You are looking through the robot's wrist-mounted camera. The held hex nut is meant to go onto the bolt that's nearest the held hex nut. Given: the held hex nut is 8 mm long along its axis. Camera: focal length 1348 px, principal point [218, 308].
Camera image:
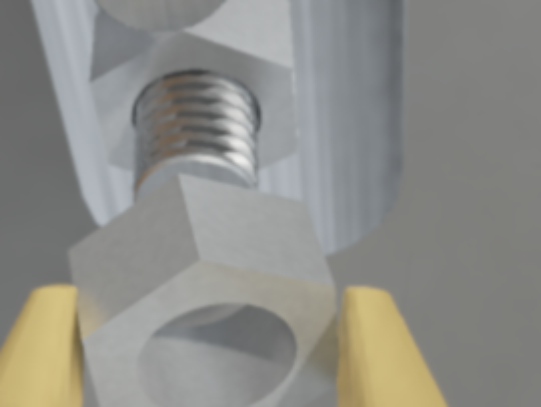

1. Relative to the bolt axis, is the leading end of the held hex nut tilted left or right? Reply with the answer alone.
Left
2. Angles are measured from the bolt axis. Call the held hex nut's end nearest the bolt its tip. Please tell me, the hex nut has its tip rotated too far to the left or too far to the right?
Too far to the left.
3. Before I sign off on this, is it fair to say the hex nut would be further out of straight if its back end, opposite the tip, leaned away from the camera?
No
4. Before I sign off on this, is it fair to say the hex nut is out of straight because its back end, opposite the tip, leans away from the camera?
No
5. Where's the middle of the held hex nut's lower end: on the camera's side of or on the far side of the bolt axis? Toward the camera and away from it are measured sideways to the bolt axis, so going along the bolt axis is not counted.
Camera's side
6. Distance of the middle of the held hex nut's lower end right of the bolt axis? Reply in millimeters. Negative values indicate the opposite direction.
0
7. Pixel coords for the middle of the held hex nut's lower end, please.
[194, 272]
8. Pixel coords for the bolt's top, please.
[195, 201]
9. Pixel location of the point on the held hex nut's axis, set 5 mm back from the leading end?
[207, 323]
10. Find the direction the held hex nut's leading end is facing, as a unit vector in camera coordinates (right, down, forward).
[-0.18, -0.70, 0.69]
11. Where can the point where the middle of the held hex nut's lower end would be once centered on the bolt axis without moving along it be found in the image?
[193, 319]
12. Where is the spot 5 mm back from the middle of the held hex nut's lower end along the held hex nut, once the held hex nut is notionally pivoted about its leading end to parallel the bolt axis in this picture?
[193, 330]
